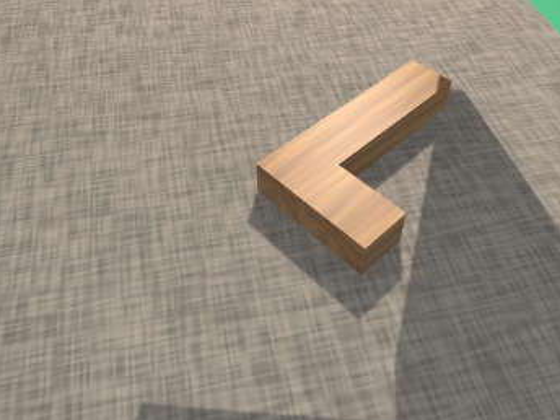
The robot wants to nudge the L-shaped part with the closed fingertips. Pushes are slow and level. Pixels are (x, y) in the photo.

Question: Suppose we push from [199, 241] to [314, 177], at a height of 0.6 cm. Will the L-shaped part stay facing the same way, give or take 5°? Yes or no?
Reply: Yes
